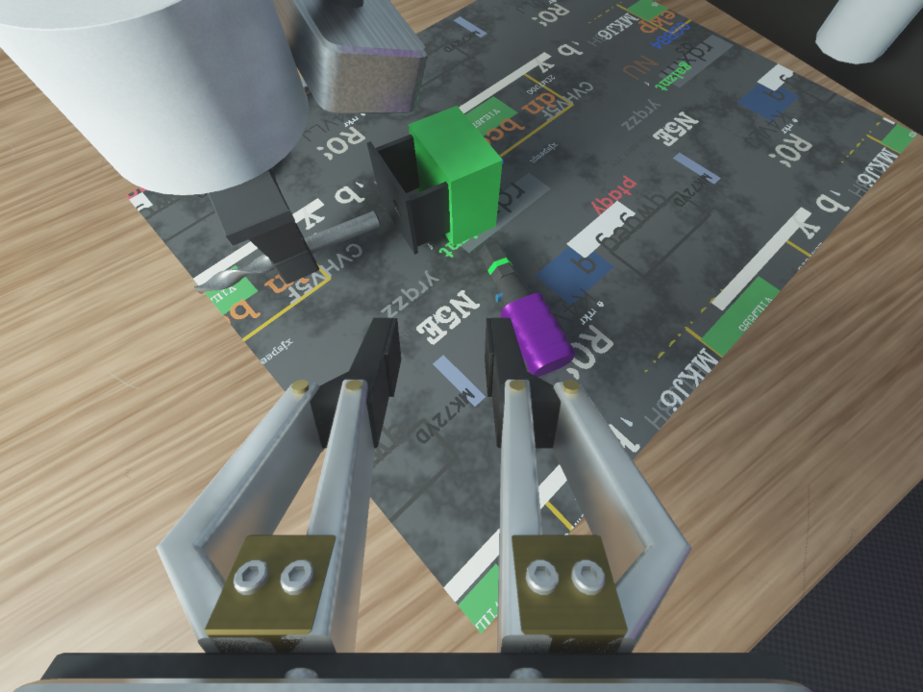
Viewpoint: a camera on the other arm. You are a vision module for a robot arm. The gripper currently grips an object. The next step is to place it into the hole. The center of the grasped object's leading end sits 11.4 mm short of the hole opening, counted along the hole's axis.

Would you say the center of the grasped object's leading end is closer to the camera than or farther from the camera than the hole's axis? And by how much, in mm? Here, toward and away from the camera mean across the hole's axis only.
Hard to tell from this view: somewhere between 2.0 mm closer and 10.0 mm farther. I'd look again from closer, or from another side.
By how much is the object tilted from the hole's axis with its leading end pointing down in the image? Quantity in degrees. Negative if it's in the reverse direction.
1
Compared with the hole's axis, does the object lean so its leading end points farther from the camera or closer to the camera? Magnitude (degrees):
1 degree closer
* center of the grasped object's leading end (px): (377, 218)
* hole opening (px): (397, 208)
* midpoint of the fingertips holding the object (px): (293, 258)
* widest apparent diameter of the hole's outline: 19 px
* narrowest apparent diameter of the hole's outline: 4 px
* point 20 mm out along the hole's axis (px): (365, 221)
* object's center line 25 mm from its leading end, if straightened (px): (338, 235)
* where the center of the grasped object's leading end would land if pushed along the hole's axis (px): (395, 211)
